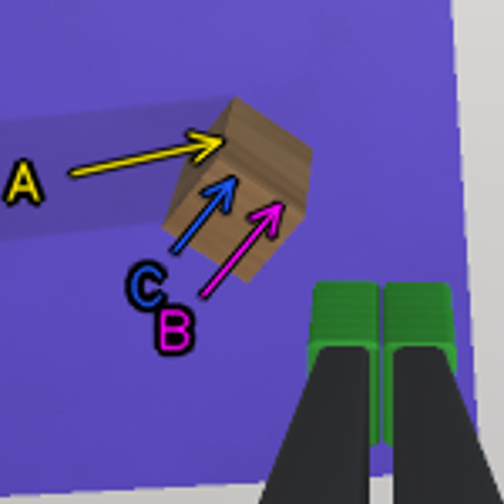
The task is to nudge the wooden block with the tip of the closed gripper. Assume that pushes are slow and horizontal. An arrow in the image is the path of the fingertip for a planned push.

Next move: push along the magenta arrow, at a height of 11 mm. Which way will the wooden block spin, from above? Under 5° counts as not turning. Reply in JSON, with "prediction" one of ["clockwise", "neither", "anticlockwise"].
{"prediction": "anticlockwise"}
